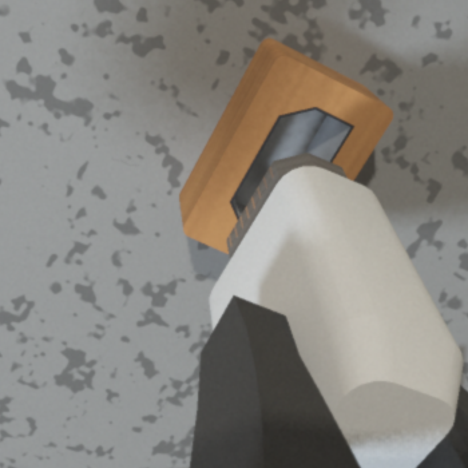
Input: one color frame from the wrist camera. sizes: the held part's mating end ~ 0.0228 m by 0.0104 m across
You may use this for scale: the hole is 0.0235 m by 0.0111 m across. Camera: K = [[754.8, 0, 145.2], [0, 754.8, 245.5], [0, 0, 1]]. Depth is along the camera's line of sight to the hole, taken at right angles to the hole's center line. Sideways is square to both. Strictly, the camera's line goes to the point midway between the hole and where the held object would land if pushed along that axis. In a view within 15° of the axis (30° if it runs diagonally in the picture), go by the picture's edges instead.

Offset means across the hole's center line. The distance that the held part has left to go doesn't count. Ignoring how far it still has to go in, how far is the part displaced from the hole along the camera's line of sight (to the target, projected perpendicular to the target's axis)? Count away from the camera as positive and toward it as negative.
+2.8 mm
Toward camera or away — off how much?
2.8 mm away from the camera.
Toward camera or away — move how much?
2.8 mm toward the camera.
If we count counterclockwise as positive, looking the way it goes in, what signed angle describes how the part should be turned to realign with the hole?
-2°
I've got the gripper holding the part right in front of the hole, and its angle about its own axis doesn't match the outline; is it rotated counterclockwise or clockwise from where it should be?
It's rotated 2° counterclockwise from where it should be.
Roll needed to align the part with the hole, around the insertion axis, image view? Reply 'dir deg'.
cw 2
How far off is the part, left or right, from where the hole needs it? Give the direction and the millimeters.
3.8 mm left
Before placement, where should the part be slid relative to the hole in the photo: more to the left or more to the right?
It should be slid more to the right.
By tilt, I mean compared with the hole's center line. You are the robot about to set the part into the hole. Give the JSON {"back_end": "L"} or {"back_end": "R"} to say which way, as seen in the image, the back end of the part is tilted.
{"back_end": "L"}
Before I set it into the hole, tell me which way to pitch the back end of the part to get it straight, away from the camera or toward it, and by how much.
Toward the camera by 6°
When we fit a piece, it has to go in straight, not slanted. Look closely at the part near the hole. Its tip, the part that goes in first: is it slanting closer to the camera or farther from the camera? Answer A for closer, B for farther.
A
